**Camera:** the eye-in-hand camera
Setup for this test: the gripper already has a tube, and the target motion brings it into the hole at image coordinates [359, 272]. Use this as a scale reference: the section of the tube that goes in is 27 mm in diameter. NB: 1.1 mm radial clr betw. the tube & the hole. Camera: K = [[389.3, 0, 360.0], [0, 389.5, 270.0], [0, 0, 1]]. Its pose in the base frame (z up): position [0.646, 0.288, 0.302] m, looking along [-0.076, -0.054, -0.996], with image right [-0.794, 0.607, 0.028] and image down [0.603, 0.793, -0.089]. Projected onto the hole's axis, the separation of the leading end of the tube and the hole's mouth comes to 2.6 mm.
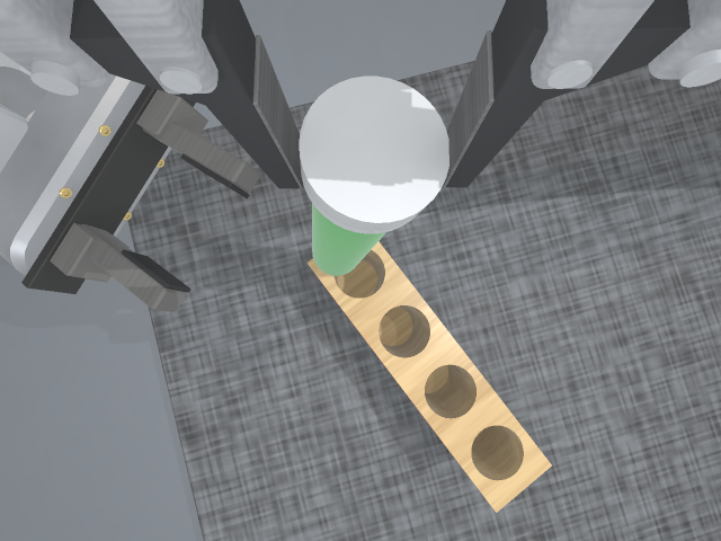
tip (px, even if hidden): (336, 252)
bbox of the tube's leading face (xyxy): [314, 230, 357, 273]
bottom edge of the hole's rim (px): (359, 298)
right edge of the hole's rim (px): (385, 272)
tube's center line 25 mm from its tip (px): (339, 244)
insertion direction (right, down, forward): [-0.03, 0.09, 1.00]
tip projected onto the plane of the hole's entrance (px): (336, 252)

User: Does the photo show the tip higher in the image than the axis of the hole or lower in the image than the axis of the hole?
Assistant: higher

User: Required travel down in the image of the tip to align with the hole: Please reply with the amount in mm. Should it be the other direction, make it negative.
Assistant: 11.2

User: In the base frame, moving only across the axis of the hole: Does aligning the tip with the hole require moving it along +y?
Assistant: yes

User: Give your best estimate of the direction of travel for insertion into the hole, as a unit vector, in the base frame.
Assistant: [0.00, 0.00, -1.00]

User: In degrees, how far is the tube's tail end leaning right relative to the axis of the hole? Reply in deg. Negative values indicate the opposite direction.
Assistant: 5

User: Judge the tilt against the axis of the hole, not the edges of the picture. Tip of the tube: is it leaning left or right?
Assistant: Left.

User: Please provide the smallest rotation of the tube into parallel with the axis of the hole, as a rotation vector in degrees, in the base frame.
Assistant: [2, 5, 0]

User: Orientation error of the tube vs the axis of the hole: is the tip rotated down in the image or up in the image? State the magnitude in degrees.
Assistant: 1° down
